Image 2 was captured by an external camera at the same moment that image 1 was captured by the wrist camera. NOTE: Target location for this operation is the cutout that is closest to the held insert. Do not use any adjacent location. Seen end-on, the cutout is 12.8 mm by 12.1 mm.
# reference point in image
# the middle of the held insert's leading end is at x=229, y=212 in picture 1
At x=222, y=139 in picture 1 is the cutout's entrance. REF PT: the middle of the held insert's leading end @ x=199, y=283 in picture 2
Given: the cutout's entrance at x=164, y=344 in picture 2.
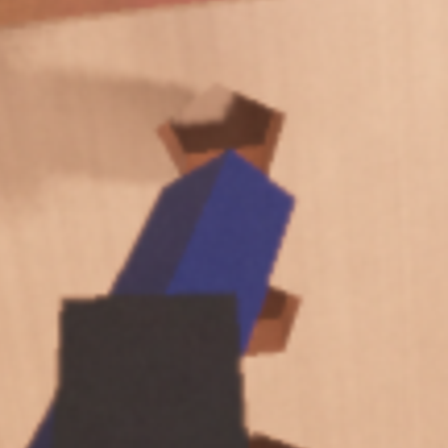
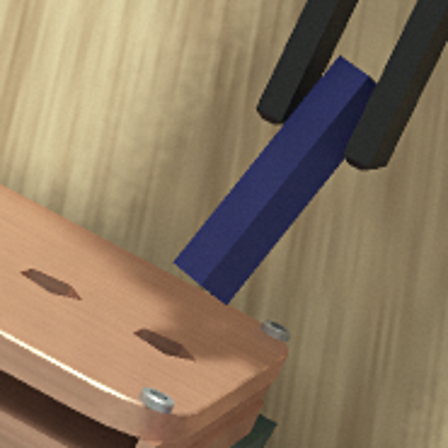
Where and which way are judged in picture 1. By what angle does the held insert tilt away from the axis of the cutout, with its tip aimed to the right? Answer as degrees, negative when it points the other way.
13
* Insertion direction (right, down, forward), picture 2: [-0.42, 0.89, 0.15]
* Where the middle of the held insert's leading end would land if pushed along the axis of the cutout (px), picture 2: x=168, y=346
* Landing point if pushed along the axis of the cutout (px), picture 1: x=222, y=131
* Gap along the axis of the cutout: 12.9 mm
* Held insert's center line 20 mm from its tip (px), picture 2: x=268, y=196
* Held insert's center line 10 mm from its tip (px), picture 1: x=207, y=265
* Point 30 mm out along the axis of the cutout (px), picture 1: x=240, y=345
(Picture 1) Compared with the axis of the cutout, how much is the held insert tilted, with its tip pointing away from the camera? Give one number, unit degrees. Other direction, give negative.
11
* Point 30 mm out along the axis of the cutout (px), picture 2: x=235, y=196
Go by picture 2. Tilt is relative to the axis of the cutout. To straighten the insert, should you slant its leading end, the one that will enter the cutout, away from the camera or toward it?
away
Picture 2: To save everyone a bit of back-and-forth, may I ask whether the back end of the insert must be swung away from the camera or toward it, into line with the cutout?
Toward
